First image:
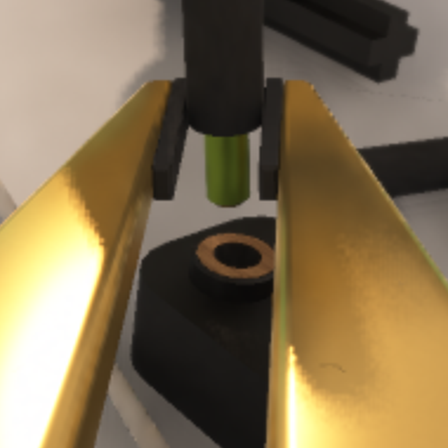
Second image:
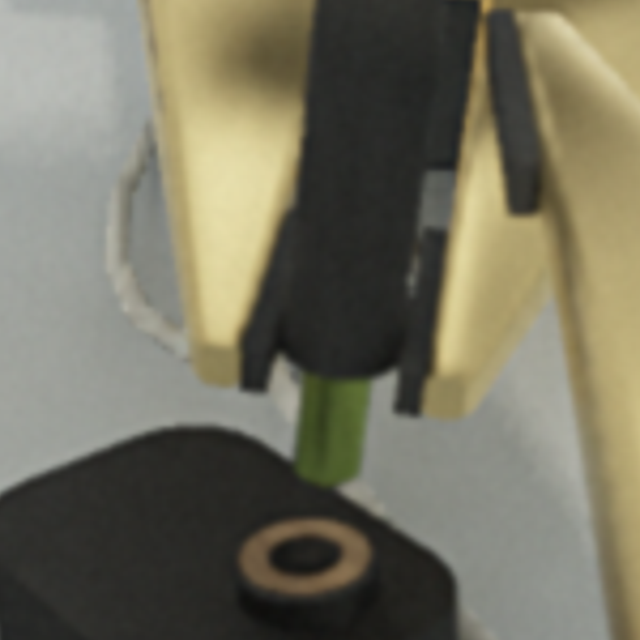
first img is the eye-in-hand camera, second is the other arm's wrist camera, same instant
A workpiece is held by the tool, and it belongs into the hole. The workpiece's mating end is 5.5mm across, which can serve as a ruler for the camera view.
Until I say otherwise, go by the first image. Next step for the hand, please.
Tilt the workpiece's top 8.7° right, pivoting on its tip. Shift the workpiece 2 mm right. Then guide it straight in.
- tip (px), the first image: [228, 200]
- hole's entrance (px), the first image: [237, 255]
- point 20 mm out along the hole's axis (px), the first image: [258, 114]
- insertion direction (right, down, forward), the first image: [-0.15, 0.90, 0.42]
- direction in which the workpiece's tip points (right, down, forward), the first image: [0.00, 0.91, 0.42]
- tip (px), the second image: [326, 473]
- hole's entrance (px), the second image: [305, 555]
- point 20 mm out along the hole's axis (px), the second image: [289, 334]
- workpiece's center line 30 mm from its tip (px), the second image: [367, 116]
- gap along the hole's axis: 8 mm
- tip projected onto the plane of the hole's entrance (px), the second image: [331, 556]
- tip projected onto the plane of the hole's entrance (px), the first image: [220, 253]
